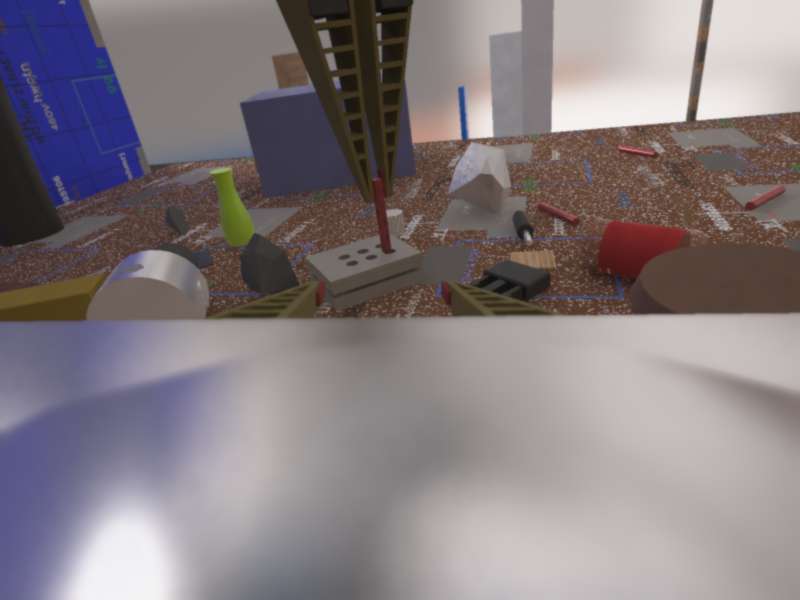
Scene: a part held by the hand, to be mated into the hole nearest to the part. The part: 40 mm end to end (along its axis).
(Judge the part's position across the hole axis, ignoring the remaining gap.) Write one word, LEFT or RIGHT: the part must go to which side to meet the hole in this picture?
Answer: RIGHT
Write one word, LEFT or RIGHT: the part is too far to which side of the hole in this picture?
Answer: LEFT
